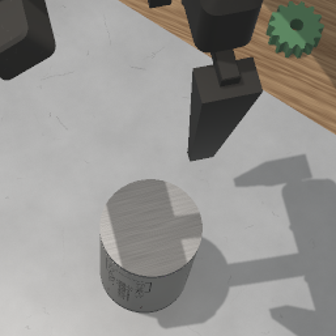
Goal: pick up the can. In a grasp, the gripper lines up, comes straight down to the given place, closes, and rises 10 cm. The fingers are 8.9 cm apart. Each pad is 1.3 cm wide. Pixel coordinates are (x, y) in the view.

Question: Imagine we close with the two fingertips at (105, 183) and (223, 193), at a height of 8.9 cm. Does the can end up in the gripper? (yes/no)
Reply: no
